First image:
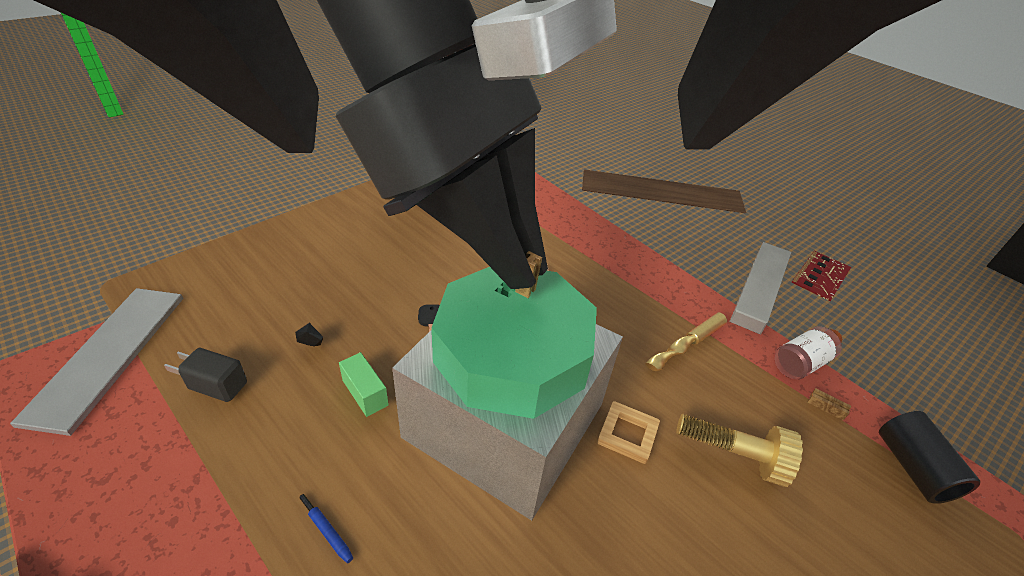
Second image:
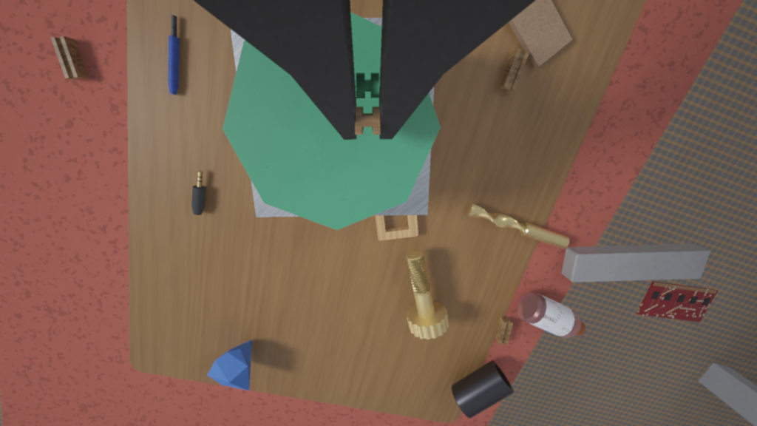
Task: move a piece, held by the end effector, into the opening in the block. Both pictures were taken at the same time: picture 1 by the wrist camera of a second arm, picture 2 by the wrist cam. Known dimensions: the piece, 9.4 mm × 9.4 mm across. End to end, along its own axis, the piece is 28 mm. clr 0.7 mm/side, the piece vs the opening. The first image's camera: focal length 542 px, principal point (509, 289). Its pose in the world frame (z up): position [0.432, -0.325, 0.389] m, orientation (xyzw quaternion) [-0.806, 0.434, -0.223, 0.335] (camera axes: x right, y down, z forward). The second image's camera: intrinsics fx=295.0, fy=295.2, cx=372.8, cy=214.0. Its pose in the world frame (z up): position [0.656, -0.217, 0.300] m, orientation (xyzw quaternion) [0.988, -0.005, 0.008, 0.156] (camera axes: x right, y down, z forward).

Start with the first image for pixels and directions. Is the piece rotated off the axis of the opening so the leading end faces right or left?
Left
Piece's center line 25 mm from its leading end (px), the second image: (367, 120)
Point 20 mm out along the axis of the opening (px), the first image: (508, 265)
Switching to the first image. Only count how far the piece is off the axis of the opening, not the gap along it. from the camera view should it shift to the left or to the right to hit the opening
to the left
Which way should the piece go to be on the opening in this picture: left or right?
left
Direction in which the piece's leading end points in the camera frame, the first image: [-0.11, 0.71, 0.69]
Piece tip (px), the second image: (367, 117)
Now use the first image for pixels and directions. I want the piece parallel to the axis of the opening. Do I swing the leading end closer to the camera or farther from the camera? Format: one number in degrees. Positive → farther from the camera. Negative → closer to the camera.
-1
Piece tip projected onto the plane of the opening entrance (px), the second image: (367, 117)
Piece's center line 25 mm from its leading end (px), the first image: (531, 261)
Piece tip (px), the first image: (525, 291)
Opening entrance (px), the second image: (367, 85)
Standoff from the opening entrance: 6.3 mm
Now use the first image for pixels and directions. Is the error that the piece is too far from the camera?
No
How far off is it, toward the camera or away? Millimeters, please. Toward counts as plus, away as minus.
+6.5 mm
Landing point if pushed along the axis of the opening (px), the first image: (524, 298)
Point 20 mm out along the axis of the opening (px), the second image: (367, 80)
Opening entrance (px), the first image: (505, 289)
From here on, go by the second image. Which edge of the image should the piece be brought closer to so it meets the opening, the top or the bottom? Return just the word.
top
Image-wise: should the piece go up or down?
Up
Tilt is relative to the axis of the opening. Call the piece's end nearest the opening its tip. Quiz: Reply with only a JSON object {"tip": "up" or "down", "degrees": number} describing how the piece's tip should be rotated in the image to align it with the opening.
{"tip": "down", "degrees": 3}
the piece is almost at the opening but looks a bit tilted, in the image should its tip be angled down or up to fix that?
its tip should be angled down.
